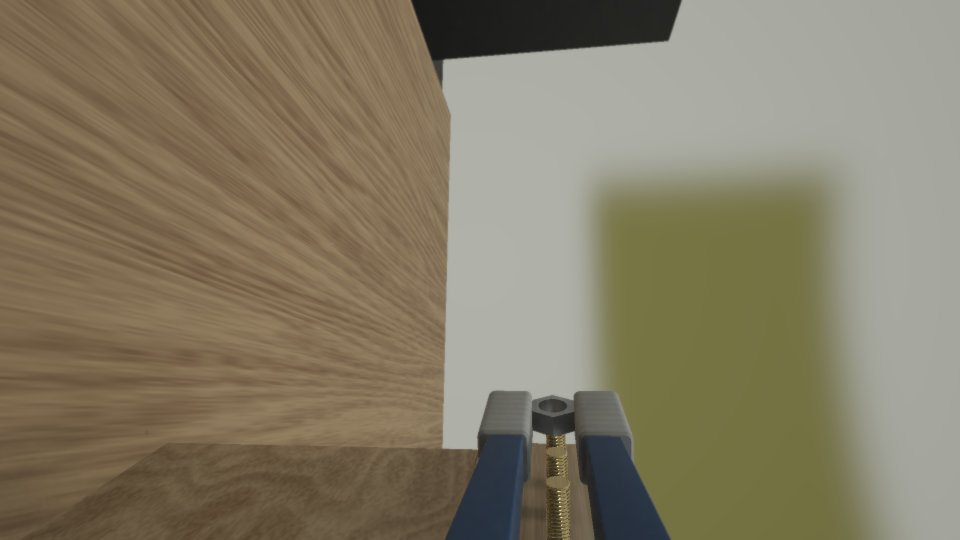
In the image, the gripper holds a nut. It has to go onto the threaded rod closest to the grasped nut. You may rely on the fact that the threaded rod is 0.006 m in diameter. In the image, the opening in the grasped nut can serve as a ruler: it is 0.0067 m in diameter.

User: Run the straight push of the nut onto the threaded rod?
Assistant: No. Tilt the nut's rear end 4 deg further from the camera, pivoting on its leading end. Shift the nut 0.7 mm to the right and 2.3 mm further from the camera. Then guide it straight on.

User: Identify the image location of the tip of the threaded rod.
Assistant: [557, 482]

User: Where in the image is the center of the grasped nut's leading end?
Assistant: [553, 425]

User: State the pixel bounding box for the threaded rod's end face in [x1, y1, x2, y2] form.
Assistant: [545, 475, 569, 488]

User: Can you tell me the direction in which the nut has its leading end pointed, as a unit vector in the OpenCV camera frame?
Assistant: [0.05, 0.98, 0.20]

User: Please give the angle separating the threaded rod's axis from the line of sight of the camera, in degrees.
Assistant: 60 deg

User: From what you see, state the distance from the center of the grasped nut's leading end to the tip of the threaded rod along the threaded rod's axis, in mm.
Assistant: 15.4 mm

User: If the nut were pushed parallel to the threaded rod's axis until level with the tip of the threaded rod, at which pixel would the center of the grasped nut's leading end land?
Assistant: [555, 487]
